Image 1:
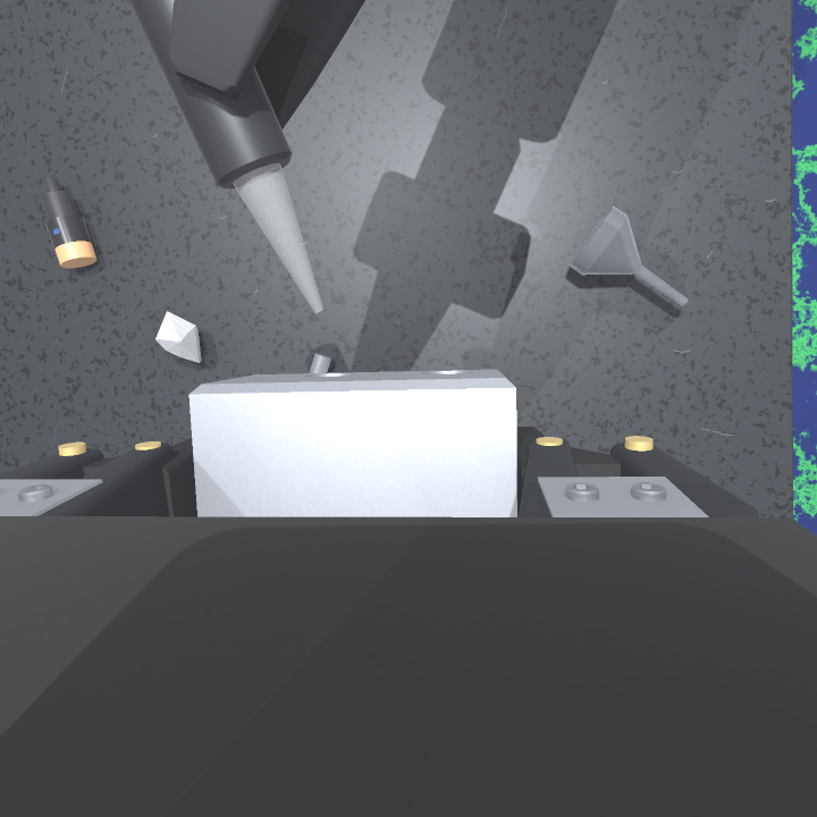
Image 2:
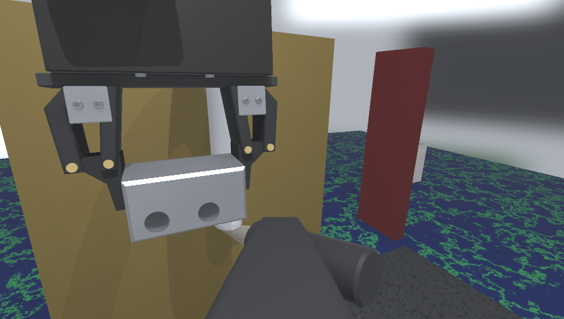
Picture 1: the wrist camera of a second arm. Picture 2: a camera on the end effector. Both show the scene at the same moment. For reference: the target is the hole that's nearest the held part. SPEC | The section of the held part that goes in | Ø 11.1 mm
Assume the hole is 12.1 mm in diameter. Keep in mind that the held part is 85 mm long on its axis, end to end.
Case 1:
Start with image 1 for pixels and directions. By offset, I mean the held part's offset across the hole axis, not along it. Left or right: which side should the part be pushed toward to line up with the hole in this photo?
right

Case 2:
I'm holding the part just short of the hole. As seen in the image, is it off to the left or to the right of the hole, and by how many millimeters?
To the left, 2 mm

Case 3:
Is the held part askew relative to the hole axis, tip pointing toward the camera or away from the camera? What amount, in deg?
Away, 6 degrees

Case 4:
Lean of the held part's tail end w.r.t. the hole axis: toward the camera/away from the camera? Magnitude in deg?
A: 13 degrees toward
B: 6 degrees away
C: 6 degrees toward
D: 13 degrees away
C

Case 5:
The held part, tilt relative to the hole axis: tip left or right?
Right

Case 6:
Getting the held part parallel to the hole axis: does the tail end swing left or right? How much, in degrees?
Right, 22 degrees

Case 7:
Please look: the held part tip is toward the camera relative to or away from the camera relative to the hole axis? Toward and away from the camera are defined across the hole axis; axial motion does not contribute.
Away
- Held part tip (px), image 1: (319, 311)
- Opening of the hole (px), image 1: (330, 374)
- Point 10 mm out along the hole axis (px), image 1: (328, 331)
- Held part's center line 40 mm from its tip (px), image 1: (240, 137)
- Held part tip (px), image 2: (219, 226)
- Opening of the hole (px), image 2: (209, 212)
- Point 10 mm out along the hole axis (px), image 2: (212, 220)
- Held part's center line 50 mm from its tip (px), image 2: (287, 249)
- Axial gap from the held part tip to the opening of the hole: 15 mm
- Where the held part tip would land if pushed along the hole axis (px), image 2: (213, 214)
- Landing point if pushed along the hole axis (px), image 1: (322, 374)

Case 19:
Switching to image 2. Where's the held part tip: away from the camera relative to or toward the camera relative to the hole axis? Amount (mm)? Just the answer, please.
Away, 2 mm

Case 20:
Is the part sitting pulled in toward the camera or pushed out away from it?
Pushed out away from the camera, 2 mm.

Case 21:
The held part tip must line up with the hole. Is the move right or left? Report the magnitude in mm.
Left, 2 mm

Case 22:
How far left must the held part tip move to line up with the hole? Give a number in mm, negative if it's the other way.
2

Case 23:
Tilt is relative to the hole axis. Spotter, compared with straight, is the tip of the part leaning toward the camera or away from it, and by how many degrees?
Away from the camera, 4°
